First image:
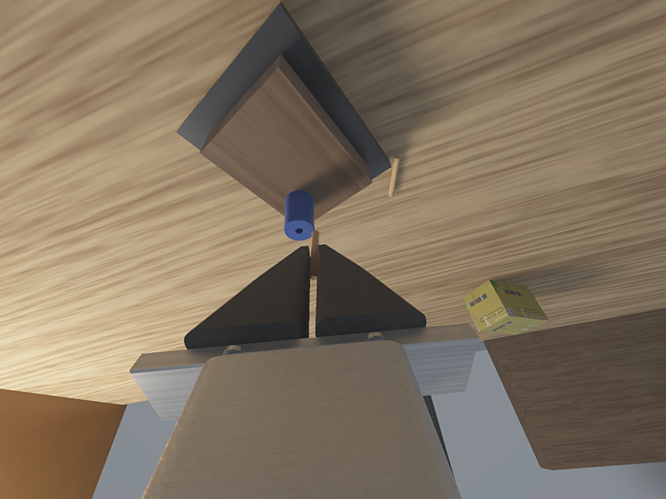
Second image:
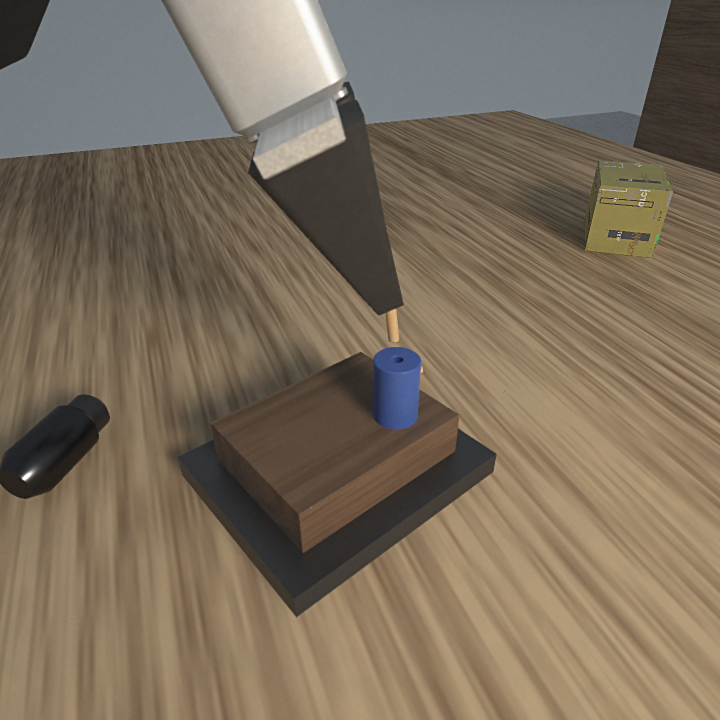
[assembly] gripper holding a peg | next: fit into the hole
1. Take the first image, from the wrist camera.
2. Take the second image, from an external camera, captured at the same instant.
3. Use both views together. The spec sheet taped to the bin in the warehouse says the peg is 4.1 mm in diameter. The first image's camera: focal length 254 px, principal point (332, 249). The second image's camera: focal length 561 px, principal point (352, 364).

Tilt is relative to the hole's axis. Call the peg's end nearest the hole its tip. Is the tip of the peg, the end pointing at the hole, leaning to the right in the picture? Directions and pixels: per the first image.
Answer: Yes
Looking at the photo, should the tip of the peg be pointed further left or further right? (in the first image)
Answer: It should be pointed further left.
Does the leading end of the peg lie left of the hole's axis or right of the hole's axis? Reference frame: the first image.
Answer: right
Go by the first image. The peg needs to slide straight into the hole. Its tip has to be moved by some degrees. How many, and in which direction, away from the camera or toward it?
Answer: 7 degrees, toward the camera.
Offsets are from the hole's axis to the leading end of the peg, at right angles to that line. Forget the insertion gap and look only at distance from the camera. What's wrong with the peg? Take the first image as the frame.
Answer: Too close to the camera.
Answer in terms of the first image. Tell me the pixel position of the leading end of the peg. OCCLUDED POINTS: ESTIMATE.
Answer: (315, 232)
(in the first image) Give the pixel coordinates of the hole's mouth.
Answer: (299, 231)
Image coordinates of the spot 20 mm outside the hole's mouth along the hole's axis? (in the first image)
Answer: (299, 258)
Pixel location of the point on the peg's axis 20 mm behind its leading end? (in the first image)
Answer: (314, 257)
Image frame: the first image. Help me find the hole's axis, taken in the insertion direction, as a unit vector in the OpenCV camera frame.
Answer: [-0.08, -0.77, 0.63]
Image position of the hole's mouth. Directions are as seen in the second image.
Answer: (397, 359)
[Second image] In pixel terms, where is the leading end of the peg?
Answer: (393, 340)
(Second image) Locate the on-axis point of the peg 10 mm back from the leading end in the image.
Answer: (391, 318)
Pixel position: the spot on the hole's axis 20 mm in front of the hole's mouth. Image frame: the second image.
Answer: (399, 311)
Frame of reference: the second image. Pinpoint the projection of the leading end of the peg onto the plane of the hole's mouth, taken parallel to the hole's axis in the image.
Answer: (393, 345)
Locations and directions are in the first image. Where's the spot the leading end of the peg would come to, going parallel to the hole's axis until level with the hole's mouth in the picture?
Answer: (315, 229)
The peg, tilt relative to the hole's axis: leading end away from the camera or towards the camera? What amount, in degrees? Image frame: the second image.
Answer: 4° away
